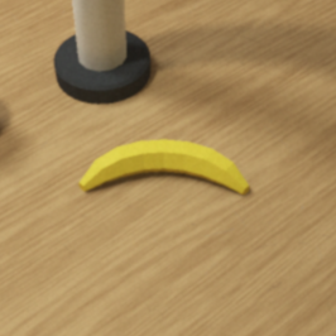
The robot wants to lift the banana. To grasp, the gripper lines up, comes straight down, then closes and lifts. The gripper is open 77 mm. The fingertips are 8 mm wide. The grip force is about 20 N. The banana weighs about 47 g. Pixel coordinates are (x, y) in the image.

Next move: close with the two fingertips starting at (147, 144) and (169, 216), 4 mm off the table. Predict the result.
It's held firmly, and lifts cleanly.
